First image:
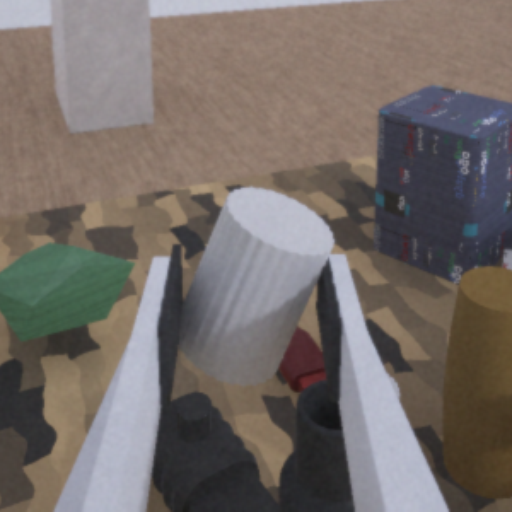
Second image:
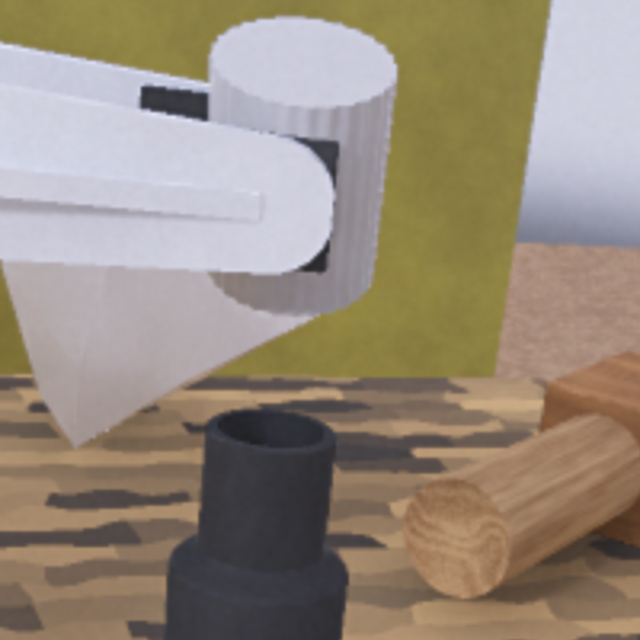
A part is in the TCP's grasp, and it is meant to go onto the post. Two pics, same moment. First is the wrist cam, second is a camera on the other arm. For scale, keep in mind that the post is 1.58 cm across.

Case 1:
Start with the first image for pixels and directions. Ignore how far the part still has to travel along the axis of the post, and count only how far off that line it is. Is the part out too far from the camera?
No

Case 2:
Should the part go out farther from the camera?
Yes

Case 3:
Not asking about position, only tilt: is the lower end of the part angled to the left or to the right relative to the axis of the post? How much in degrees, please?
left, 21 degrees

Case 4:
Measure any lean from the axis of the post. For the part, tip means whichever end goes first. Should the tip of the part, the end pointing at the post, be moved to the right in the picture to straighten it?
Yes

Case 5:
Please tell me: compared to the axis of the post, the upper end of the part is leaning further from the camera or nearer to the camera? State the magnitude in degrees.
further, 1 degree
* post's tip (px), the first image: x=336, y=405
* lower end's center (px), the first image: x=226, y=343
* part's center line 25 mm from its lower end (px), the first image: x=274, y=233
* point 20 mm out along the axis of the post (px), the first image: x=338, y=316
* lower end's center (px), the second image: x=290, y=266
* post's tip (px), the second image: x=271, y=429
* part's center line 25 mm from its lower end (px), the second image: x=302, y=86
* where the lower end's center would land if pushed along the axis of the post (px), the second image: x=280, y=376
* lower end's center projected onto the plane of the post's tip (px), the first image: x=227, y=408

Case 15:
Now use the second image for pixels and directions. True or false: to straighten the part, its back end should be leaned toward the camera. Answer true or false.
false
